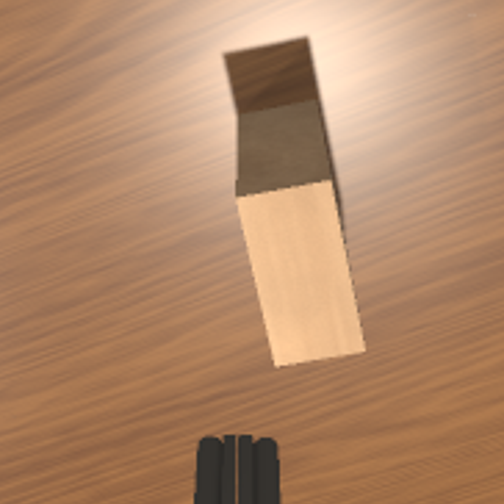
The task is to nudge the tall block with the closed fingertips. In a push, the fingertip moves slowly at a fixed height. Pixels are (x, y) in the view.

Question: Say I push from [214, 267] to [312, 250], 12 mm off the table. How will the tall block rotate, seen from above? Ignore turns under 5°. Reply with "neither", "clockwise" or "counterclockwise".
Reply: counterclockwise
